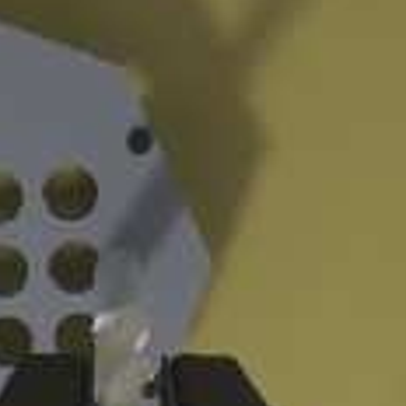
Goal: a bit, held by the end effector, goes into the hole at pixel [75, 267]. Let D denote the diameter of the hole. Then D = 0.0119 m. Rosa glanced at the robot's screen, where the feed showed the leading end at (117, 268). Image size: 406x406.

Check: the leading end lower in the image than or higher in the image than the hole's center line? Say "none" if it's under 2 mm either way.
none

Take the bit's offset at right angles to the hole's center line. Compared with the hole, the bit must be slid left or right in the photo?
Left

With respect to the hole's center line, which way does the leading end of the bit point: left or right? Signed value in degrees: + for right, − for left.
0.0

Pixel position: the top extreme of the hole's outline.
(75, 240)

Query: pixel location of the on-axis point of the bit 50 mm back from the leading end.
(121, 329)

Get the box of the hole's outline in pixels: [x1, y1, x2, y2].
[49, 240, 102, 292]

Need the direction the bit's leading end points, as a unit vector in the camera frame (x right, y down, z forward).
[0.00, -0.29, 0.96]

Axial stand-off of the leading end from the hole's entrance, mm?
Unclear when looking along the axis: about 0 to 20 mm. A look from the side would settle it.

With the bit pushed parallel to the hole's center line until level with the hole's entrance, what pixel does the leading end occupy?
(117, 268)
